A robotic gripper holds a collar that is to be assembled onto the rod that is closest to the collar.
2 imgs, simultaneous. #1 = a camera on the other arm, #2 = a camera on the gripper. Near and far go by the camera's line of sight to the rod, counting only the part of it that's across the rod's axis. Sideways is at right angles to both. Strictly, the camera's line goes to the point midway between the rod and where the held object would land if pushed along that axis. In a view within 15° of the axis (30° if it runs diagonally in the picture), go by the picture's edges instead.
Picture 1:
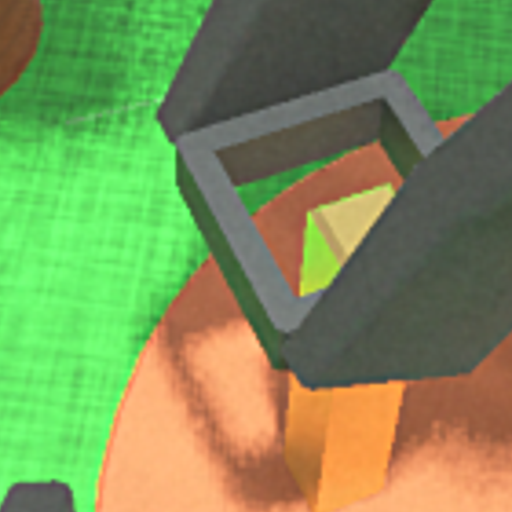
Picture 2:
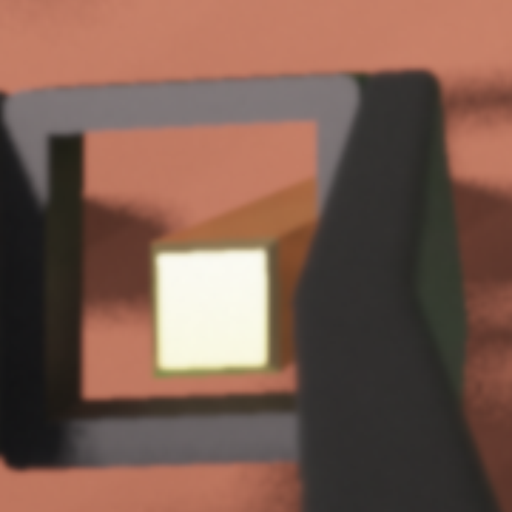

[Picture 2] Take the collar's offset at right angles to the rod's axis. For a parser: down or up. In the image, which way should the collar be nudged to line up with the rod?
down

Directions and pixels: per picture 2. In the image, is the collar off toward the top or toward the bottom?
Top

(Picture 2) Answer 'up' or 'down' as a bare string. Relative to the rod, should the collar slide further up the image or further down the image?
down
